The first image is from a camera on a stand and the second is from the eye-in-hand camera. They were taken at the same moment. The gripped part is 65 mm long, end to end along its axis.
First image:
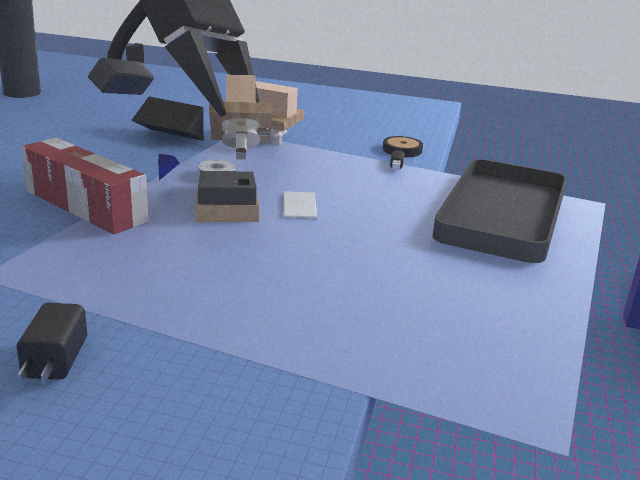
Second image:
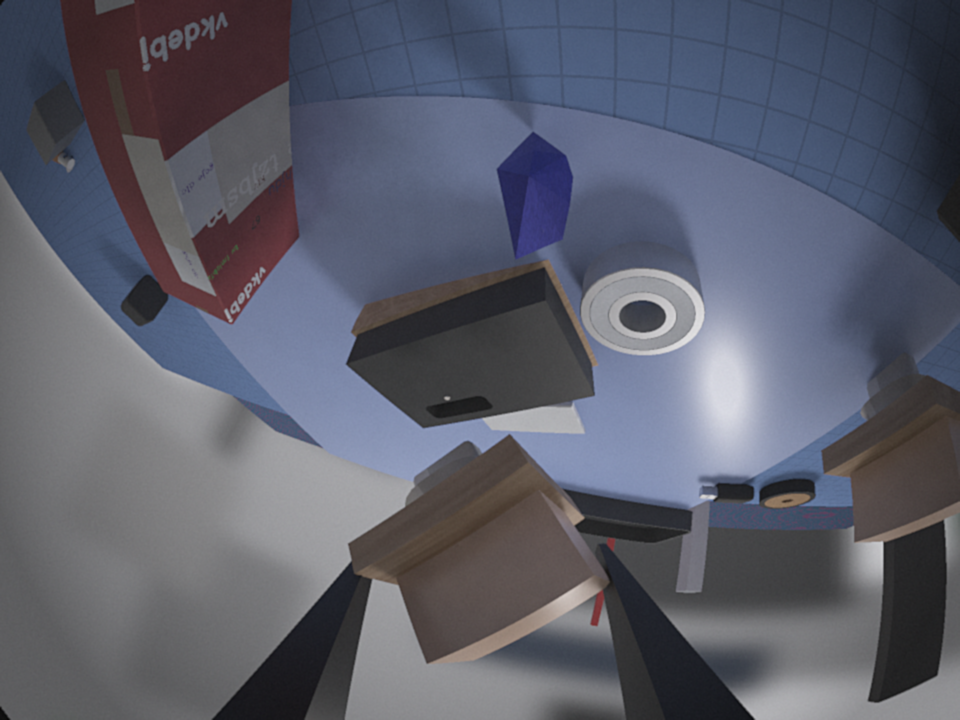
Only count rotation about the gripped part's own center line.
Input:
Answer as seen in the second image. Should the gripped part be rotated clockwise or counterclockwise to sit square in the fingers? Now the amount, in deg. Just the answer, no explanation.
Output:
clockwise, 29.9°

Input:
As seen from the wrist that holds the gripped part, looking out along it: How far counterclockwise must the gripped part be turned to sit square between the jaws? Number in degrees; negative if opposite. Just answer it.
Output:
-29.9

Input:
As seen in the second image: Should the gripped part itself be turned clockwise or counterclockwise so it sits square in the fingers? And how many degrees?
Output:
clockwise, 29.9°

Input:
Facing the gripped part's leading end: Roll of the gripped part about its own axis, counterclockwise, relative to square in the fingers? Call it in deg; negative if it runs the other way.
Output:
-29.9
